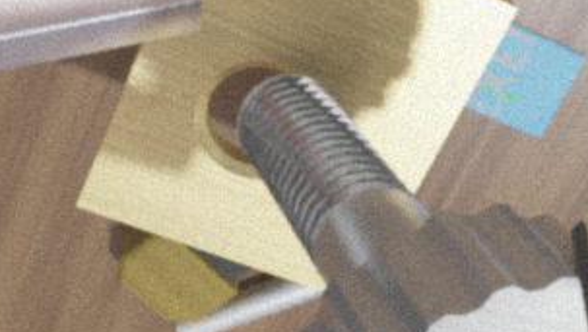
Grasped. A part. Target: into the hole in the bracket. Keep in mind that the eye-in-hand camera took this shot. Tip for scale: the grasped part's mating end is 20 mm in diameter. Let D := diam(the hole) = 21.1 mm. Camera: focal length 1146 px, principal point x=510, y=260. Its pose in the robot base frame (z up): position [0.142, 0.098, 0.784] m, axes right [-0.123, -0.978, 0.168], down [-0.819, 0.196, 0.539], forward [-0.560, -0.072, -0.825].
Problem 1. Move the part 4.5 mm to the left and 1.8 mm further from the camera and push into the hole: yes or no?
No. Swing the part's tail end 15.9 degrees to the left, pivoting on its tip. Then make that move, and guide it straight in.
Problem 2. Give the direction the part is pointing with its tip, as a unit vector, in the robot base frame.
[0.04, 0.27, -0.96]
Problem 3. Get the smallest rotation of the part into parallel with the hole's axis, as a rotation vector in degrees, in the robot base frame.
[-16, 2, 0]
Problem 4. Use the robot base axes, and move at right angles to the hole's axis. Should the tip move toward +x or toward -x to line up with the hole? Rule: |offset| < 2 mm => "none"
none
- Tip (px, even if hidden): x=286, y=120
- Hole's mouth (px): x=262, y=122
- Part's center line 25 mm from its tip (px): x=327, y=179
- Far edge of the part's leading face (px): x=286, y=163
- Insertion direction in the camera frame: [-0.17, -0.54, 0.83]
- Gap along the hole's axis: 2.6 mm
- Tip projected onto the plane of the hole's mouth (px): x=286, y=114
